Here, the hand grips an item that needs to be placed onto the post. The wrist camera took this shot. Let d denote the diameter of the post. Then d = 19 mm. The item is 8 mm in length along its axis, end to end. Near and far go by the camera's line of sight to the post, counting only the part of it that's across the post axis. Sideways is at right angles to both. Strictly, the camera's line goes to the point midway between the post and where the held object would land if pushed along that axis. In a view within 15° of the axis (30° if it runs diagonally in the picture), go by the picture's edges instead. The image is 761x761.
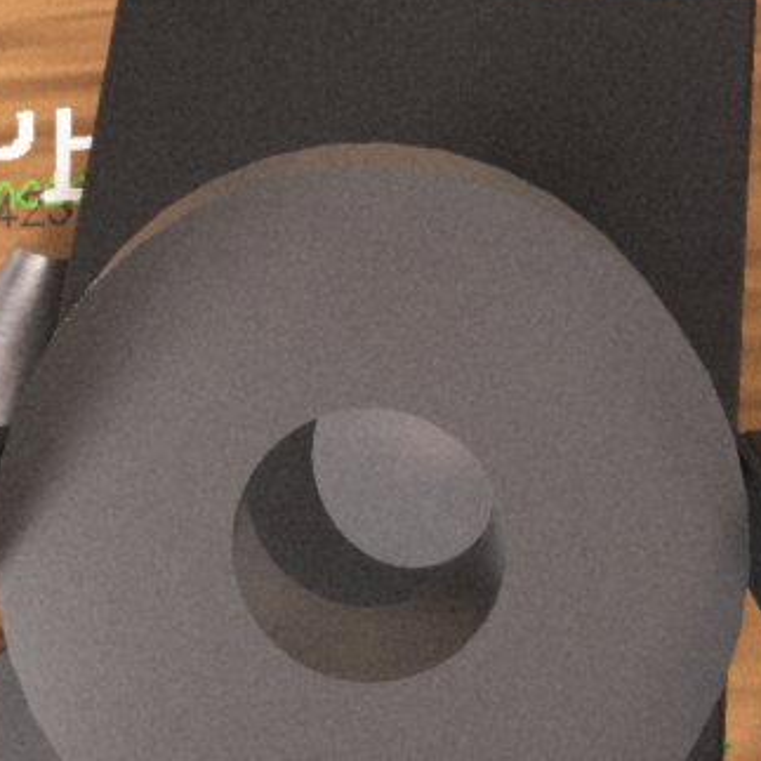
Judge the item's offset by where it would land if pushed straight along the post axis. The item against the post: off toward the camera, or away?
toward the camera
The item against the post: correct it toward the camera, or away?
away
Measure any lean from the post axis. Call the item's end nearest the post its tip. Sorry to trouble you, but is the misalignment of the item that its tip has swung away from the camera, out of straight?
No
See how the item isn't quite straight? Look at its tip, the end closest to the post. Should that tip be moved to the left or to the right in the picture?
Right
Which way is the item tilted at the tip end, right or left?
Left
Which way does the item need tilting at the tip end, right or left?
Right
